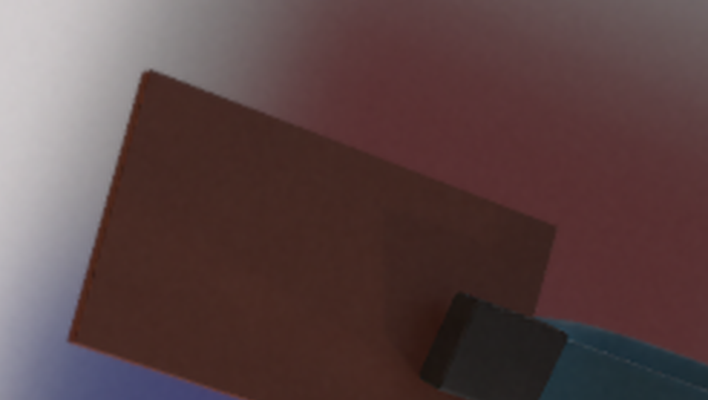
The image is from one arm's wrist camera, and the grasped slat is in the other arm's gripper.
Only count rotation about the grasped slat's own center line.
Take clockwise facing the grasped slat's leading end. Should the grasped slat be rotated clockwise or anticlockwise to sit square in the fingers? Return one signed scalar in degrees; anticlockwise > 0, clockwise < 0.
-17
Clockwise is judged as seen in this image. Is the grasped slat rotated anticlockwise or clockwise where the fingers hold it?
anticlockwise
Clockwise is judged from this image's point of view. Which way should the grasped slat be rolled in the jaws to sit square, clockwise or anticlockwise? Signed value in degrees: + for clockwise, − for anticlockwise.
17
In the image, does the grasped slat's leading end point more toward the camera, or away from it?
toward
